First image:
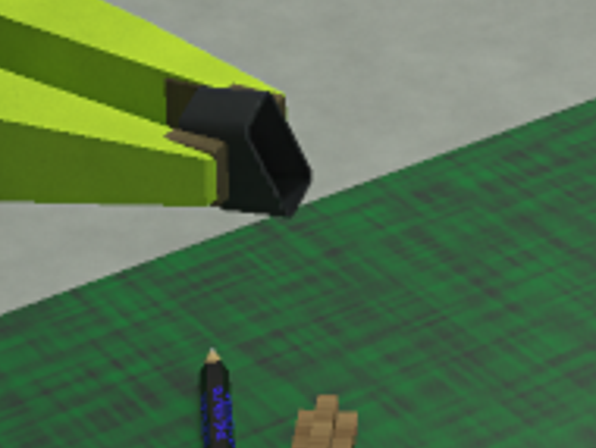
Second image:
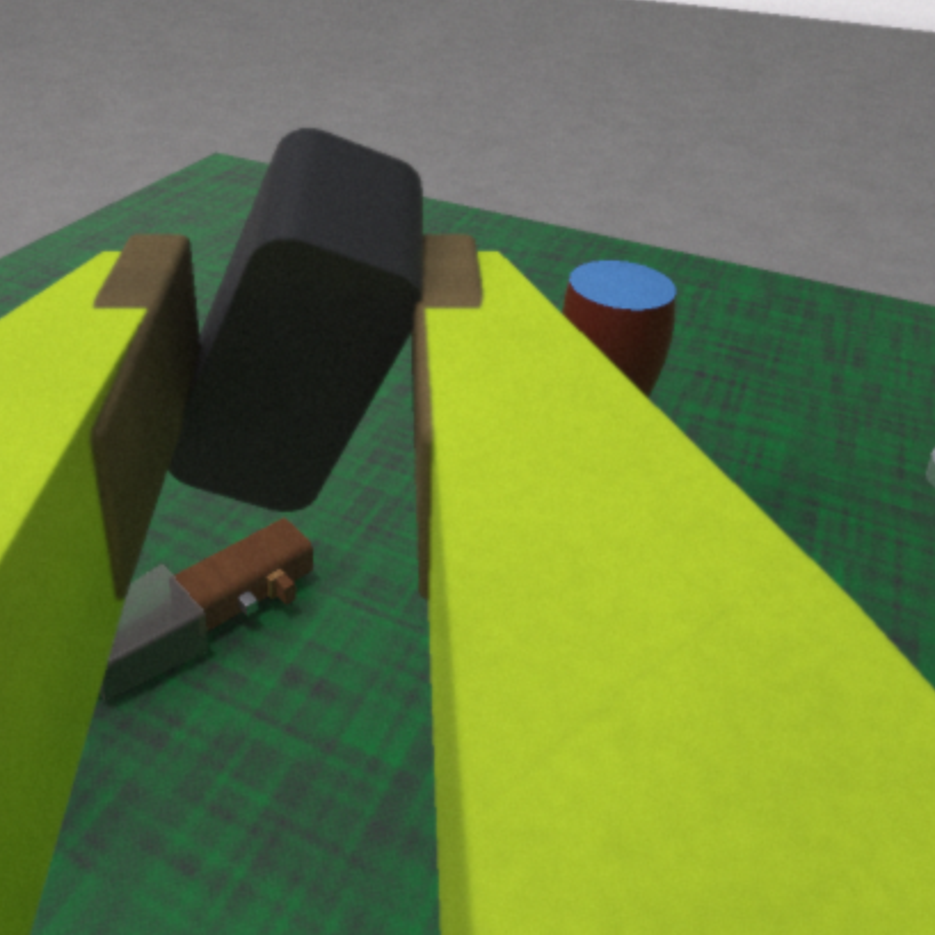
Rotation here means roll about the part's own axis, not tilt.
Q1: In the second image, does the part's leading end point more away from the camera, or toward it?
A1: Away
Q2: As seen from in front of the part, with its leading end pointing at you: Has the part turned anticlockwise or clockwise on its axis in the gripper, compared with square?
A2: Anticlockwise
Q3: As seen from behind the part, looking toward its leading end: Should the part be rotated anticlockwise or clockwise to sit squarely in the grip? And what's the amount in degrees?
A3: Anticlockwise, 23°
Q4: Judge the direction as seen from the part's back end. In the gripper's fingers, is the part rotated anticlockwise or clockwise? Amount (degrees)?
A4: Clockwise, 23°
